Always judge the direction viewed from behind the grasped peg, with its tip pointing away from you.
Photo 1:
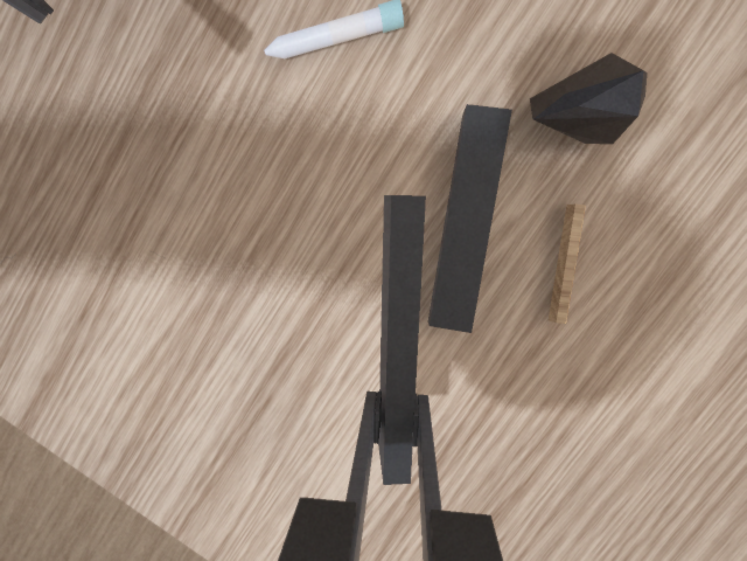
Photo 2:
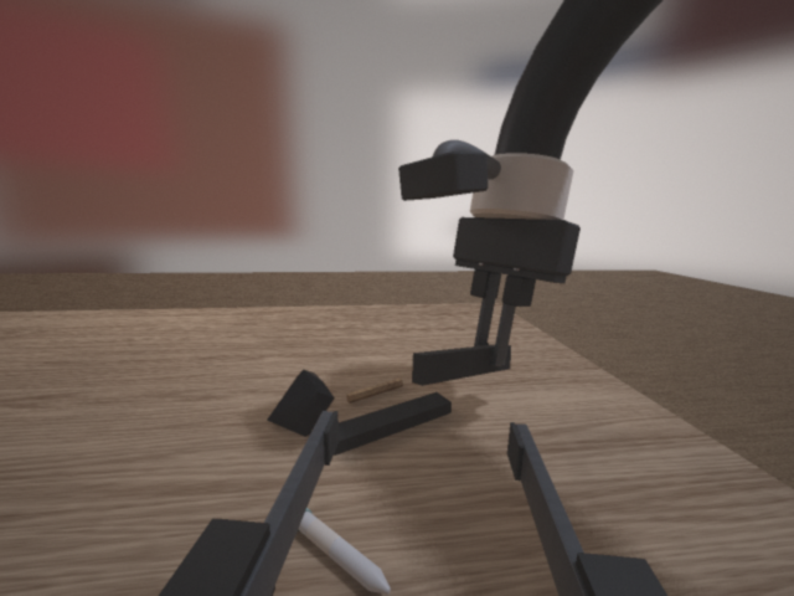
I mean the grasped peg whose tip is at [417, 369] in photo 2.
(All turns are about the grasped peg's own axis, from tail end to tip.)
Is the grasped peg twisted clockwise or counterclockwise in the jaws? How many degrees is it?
Clockwise, 9.5 degrees

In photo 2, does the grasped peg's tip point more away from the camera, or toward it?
Toward

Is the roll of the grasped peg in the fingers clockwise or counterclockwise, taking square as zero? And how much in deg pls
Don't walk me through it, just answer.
Clockwise, 9.5 degrees
